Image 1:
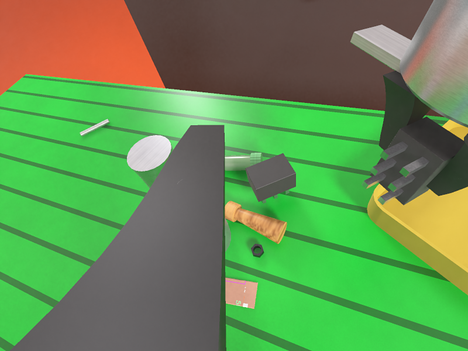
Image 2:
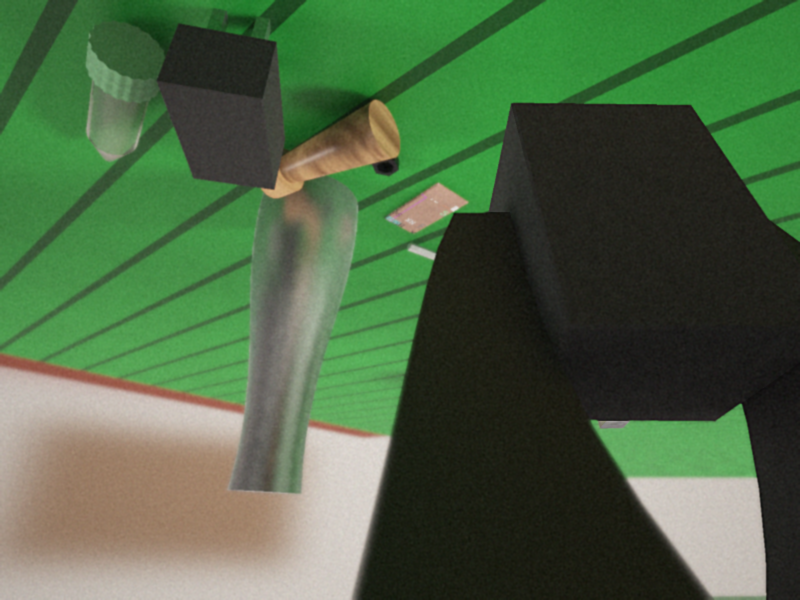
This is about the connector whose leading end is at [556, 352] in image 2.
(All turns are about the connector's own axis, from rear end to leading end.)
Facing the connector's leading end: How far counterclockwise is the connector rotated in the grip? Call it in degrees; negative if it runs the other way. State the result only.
2

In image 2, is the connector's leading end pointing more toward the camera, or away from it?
Away

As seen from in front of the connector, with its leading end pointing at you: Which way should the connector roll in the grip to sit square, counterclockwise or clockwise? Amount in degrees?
Clockwise, 2°

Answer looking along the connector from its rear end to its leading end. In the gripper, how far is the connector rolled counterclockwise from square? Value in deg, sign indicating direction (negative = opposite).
-2

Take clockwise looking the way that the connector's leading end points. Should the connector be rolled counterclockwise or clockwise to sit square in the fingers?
Counterclockwise
